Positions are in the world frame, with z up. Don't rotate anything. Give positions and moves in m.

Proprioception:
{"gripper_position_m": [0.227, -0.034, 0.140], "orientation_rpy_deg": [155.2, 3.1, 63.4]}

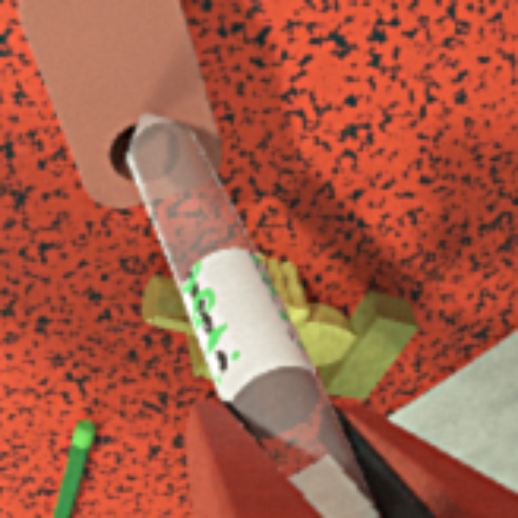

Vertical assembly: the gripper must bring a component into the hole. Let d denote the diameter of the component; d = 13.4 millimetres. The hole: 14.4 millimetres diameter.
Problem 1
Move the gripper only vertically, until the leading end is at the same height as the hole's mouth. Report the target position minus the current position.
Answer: [0.000, 0.000, -0.001]
